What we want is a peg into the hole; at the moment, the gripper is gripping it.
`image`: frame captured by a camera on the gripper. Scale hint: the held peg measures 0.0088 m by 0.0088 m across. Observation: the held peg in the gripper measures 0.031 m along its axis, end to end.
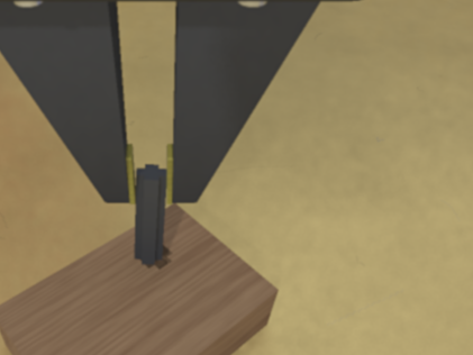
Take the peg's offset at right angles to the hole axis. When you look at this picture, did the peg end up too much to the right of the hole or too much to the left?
left

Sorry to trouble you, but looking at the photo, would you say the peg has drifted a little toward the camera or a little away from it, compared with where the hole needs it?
toward

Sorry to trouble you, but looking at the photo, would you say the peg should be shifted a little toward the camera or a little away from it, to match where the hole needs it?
away

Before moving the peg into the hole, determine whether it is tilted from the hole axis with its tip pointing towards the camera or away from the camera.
Towards

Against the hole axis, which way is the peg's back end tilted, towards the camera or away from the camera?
Away

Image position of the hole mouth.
(155, 255)

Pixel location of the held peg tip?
(148, 255)

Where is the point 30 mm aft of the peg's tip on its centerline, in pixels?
(151, 174)

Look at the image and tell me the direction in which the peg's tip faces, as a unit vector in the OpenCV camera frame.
[-0.05, 0.83, 0.56]

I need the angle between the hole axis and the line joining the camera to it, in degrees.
38.9 degrees

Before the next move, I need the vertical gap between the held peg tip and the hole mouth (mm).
2.8 mm

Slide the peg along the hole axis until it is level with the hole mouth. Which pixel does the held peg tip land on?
(148, 260)
